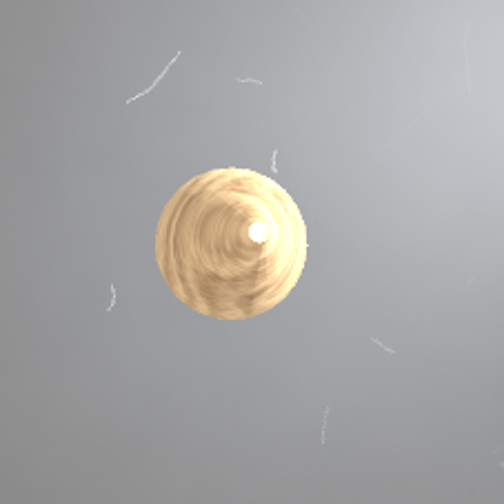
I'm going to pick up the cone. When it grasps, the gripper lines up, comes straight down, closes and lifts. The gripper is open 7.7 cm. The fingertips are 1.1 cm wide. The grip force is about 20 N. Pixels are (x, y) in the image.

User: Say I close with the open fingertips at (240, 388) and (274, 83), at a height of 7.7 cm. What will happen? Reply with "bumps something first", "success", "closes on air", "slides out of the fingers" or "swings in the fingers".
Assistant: success
